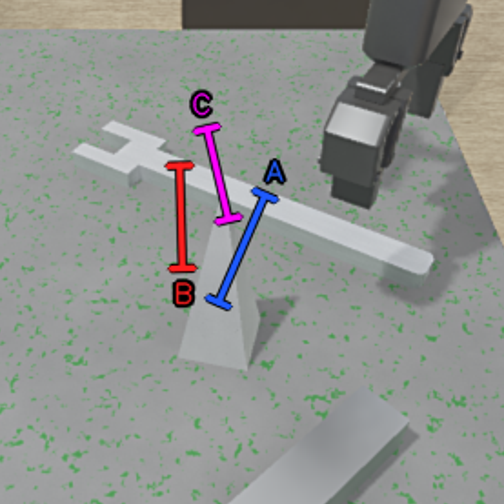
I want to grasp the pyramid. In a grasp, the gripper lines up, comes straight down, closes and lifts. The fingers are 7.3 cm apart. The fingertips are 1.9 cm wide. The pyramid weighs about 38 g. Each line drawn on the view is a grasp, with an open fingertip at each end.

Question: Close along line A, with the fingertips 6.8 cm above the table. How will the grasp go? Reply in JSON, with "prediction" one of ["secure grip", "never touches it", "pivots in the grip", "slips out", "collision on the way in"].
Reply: {"prediction": "secure grip"}
